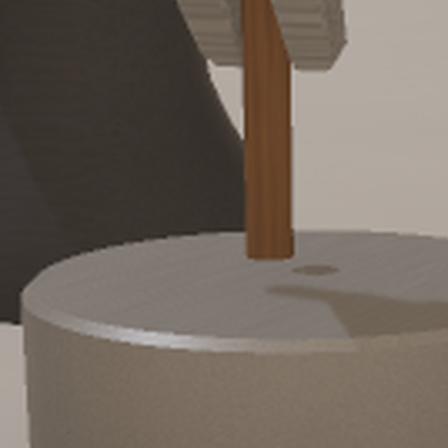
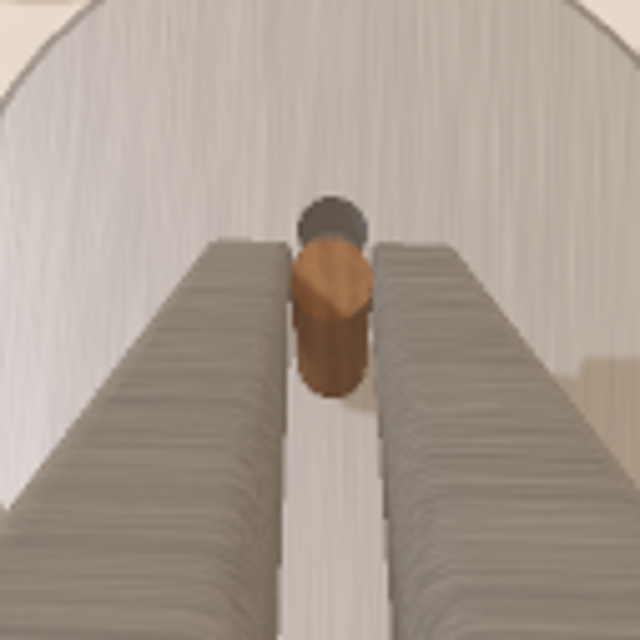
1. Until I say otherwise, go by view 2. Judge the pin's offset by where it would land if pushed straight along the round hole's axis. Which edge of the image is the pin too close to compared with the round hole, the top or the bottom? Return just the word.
bottom

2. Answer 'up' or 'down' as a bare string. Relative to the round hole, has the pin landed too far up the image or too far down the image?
down

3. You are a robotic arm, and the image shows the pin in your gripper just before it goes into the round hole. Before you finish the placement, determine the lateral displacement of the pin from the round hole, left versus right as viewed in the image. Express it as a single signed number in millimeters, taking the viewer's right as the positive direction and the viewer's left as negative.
-0.7 mm

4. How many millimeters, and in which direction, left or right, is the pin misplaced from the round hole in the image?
0.7 mm, left
